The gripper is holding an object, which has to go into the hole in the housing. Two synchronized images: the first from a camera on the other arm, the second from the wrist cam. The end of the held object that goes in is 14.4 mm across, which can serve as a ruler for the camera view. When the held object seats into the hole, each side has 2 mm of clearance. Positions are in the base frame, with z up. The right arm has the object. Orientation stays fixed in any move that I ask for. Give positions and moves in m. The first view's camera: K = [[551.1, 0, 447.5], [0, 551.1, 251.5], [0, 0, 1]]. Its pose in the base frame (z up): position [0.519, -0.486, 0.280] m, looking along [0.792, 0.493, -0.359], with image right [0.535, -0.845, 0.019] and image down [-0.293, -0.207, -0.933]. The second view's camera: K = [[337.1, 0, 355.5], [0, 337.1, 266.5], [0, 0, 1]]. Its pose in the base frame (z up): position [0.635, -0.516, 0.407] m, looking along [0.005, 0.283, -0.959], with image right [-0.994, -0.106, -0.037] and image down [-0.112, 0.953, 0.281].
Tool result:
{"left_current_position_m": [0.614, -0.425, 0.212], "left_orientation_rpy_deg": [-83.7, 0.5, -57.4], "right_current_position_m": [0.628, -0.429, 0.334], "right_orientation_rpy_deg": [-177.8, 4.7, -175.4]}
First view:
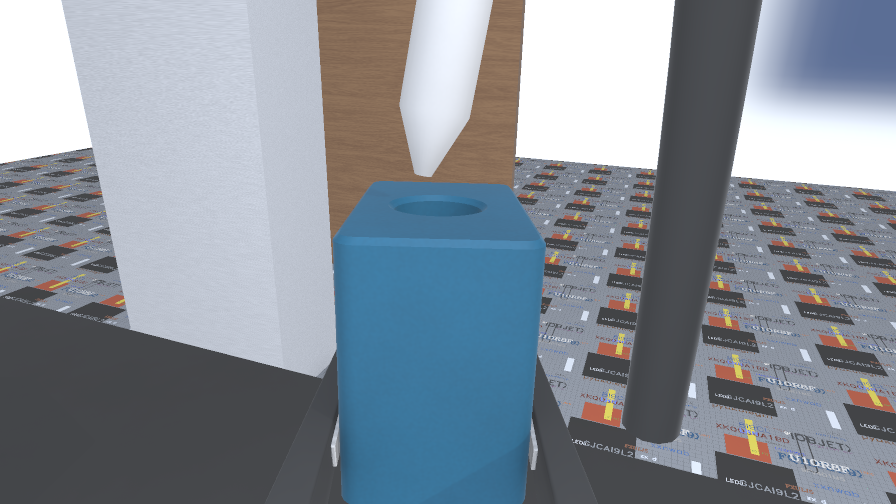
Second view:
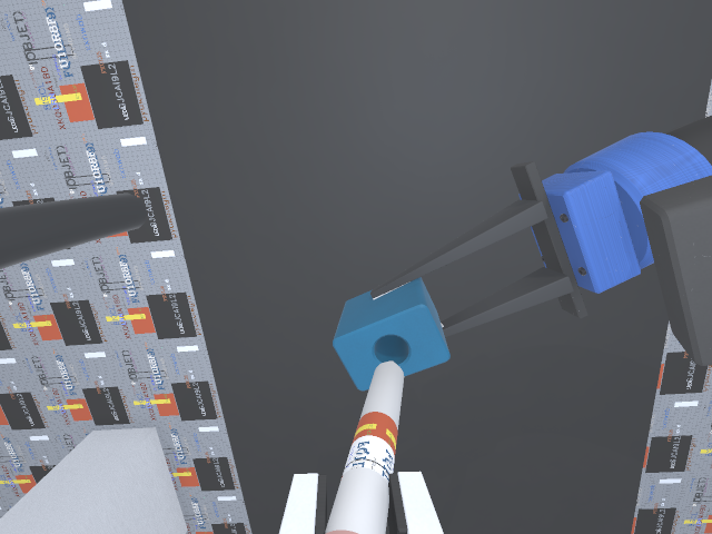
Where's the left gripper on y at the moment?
-0.425

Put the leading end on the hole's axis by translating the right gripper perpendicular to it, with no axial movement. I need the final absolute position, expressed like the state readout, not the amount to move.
[0.629, -0.433, 0.334]

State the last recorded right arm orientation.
[-177.8, 4.7, -175.4]
